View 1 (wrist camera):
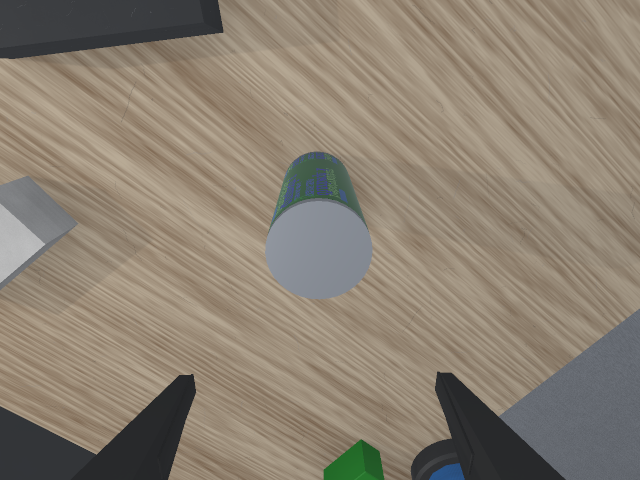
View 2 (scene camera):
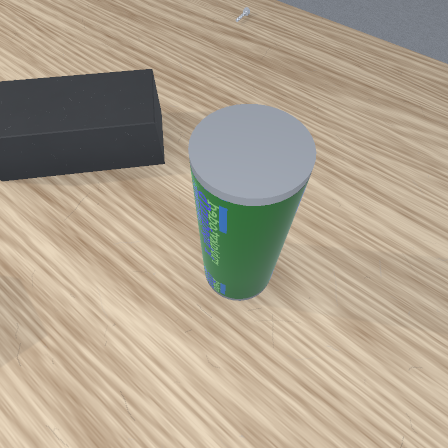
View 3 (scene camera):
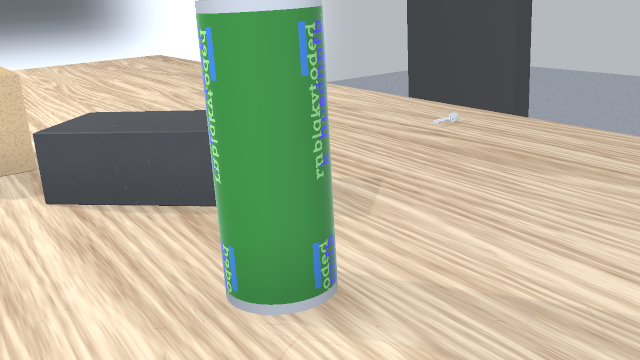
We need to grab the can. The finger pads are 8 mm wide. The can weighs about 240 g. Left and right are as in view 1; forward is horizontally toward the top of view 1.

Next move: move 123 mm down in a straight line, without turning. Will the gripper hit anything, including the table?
No
